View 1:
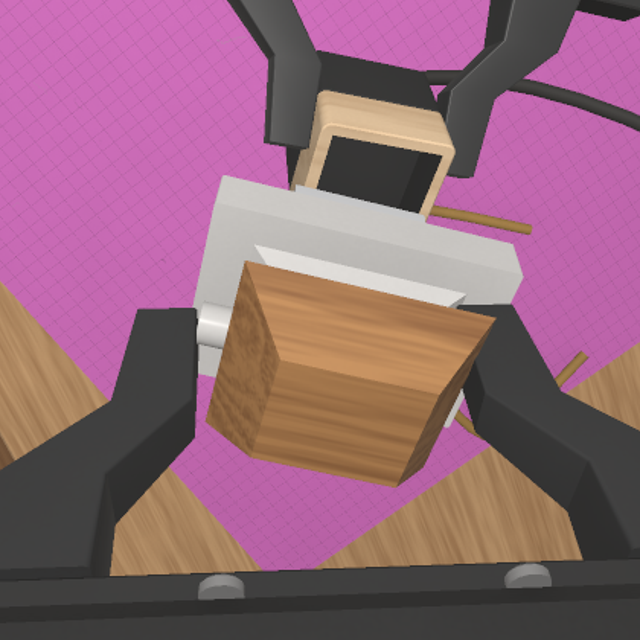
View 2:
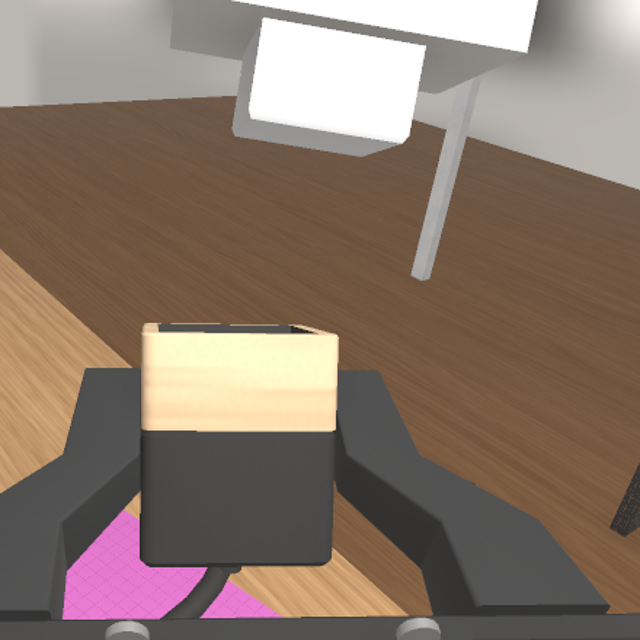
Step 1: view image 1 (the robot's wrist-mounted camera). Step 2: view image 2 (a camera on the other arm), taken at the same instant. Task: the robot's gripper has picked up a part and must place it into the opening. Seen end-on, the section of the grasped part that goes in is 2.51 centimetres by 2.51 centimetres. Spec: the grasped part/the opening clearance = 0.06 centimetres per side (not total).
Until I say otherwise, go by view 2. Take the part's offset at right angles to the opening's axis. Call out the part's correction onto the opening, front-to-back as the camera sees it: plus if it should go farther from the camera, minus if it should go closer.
+4 mm
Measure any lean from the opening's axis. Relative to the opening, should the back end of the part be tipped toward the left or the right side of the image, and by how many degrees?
Toward the left side, 8.1 degrees
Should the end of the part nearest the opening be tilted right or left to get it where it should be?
right
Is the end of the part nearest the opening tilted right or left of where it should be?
left
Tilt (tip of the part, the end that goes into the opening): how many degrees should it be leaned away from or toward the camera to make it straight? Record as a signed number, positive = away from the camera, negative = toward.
-3.3°
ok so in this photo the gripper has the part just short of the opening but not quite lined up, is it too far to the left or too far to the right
too far to the right
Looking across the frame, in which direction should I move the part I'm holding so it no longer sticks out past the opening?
To the left.
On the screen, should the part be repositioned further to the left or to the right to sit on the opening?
It should be repositioned further to the left.
